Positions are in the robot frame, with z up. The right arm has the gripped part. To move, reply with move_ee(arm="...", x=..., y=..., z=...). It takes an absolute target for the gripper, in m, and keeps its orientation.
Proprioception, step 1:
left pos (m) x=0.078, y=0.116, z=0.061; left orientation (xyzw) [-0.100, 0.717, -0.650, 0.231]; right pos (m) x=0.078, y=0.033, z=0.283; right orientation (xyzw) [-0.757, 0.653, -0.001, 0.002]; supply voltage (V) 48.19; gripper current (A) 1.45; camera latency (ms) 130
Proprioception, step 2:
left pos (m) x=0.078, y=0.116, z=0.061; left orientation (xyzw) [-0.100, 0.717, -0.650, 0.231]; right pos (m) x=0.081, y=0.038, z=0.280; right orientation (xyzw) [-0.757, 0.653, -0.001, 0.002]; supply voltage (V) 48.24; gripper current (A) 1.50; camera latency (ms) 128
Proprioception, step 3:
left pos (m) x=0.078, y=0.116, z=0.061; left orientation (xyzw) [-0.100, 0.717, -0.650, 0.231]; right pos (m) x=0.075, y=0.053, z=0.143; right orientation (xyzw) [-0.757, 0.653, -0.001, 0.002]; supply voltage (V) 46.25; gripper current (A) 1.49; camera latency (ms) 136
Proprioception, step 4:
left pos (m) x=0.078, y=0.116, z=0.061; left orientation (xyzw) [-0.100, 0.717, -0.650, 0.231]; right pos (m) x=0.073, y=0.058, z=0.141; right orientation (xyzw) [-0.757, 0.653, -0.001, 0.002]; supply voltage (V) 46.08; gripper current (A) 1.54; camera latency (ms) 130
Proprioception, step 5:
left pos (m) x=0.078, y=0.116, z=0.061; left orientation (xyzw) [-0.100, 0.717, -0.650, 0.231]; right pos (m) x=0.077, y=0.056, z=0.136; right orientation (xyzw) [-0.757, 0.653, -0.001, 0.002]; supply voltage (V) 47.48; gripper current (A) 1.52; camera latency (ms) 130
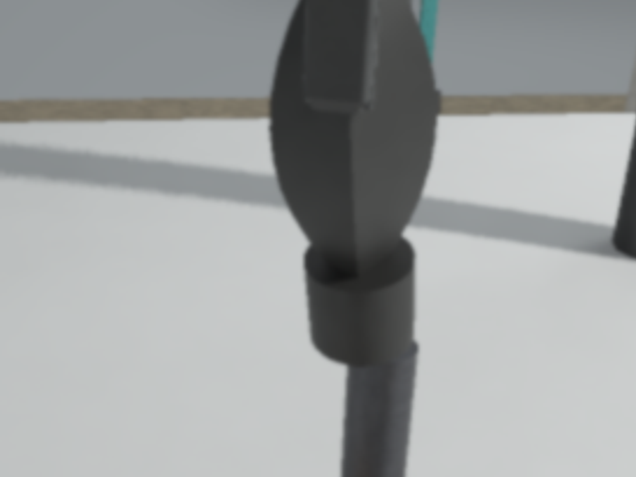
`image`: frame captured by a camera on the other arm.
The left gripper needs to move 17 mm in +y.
move_ee(arm="left", x=0.078, y=0.133, z=0.061)
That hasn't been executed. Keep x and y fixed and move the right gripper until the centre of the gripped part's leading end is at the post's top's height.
move_ee(arm="right", x=0.077, y=0.056, z=0.126)
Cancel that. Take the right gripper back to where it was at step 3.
move_ee(arm="right", x=0.075, y=0.053, z=0.143)
